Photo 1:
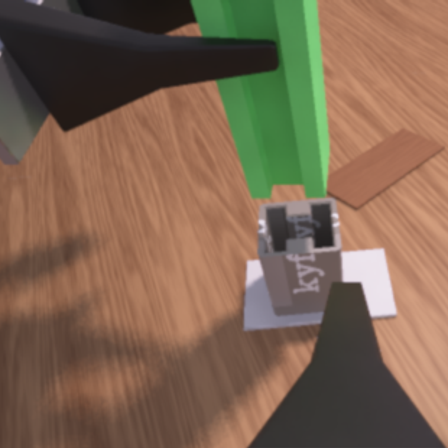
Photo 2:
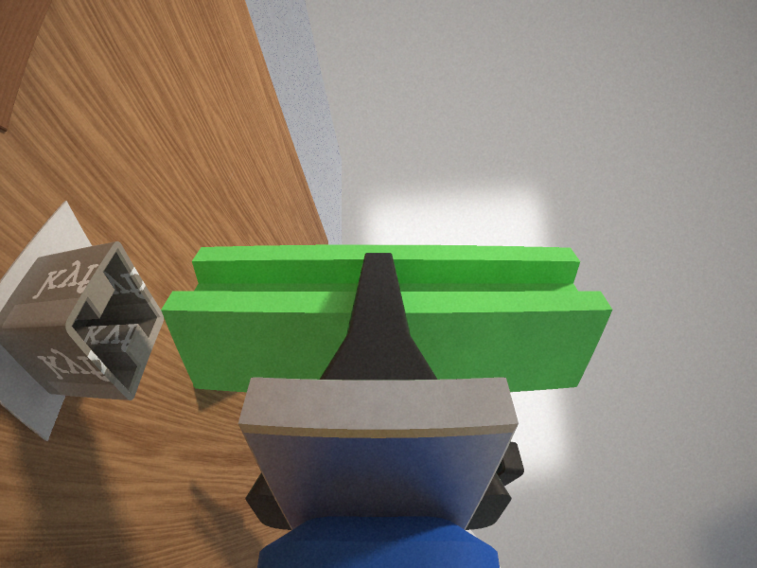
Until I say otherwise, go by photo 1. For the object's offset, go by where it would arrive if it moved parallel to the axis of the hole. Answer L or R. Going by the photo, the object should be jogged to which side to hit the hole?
L
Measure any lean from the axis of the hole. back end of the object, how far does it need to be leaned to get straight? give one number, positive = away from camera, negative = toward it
+6°
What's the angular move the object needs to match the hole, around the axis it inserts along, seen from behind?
8 degrees counterclockwise
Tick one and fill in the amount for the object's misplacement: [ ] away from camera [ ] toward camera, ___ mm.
Toward camera, 1.5 mm
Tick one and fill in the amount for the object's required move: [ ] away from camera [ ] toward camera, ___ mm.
Away from camera, 1.5 mm
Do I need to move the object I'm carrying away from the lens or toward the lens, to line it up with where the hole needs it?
I need to move it away from the lens.
